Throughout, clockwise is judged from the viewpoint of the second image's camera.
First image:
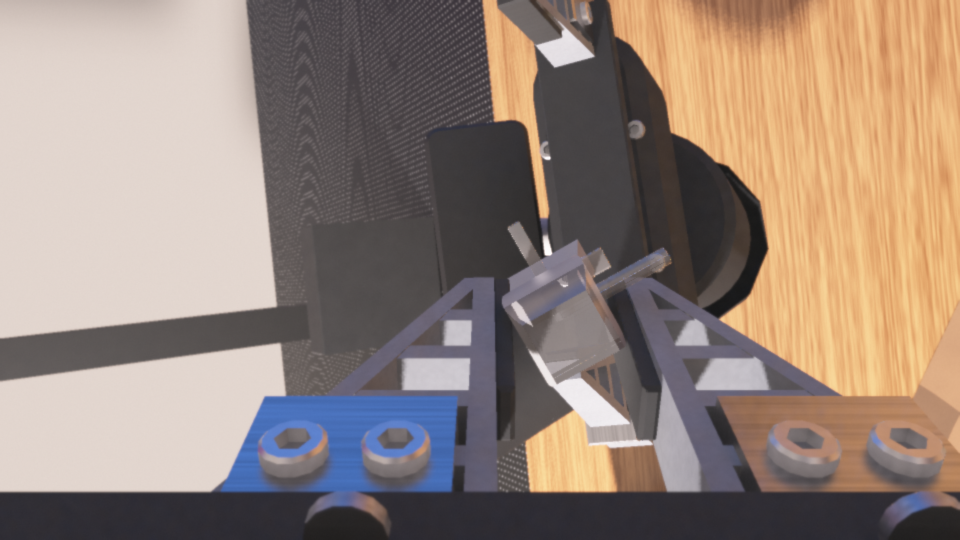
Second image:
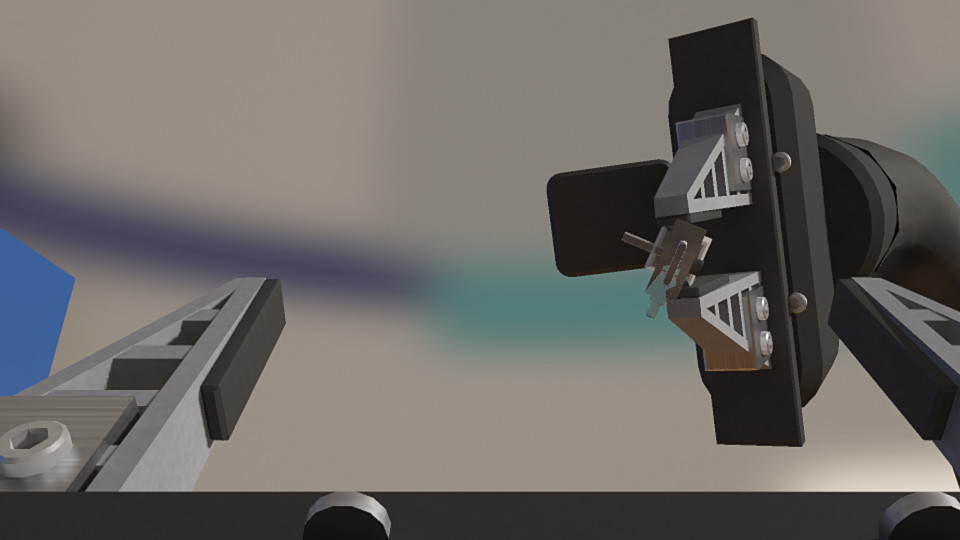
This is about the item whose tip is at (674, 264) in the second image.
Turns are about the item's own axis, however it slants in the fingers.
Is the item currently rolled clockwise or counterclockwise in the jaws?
clockwise
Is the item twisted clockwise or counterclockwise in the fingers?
clockwise
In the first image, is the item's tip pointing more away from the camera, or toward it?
away
